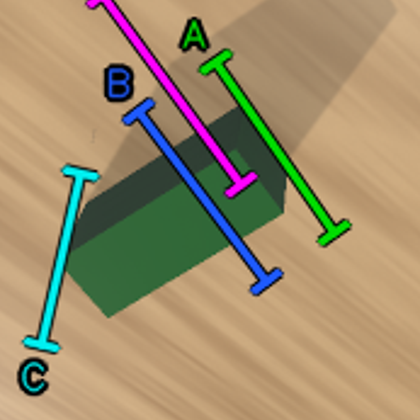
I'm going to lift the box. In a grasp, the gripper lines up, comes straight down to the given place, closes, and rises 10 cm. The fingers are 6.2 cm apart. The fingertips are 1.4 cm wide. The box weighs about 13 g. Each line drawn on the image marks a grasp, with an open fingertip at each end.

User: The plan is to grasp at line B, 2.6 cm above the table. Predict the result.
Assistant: It's held firmly, and lifts cleanly.
